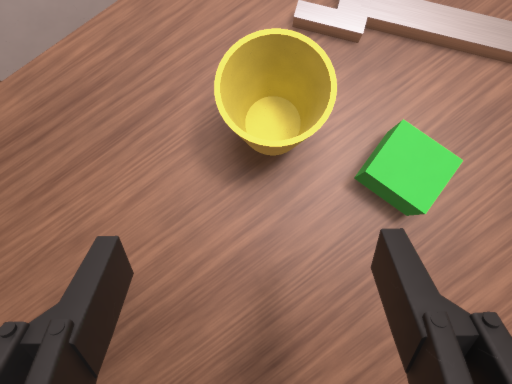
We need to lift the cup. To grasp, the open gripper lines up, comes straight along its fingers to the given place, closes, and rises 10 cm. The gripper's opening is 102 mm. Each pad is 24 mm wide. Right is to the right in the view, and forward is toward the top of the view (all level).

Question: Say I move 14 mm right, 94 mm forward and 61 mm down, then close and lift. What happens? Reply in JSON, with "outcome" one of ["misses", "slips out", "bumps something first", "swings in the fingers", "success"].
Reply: {"outcome": "success"}

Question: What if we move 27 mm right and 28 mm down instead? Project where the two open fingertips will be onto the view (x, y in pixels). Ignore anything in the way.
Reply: (203, 251) and (413, 246)

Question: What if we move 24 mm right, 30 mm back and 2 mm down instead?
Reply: (183, 328) and (435, 323)
